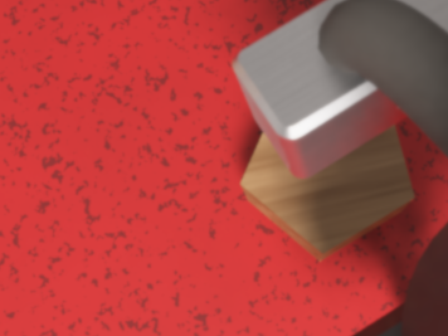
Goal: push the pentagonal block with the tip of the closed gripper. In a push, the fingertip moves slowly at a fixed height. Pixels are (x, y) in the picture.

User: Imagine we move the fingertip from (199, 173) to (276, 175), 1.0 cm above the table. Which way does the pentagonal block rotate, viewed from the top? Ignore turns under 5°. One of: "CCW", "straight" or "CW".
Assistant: straight
